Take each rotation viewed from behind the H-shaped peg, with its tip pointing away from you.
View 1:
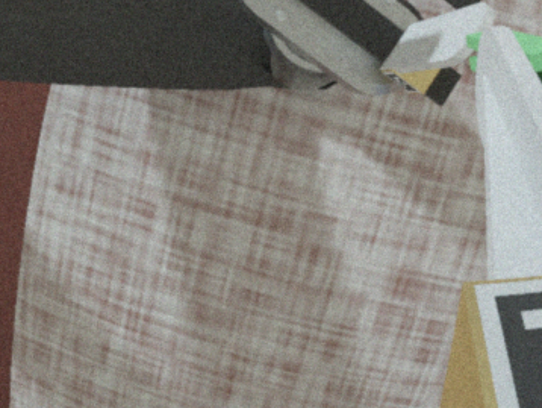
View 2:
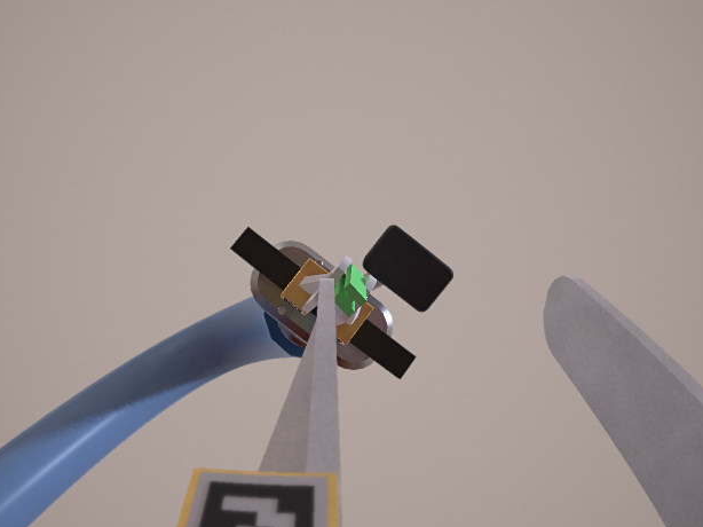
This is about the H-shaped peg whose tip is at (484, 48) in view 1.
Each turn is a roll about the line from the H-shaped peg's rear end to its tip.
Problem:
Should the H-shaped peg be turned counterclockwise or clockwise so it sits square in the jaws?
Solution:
clockwise
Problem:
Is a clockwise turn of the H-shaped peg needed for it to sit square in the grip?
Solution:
yes
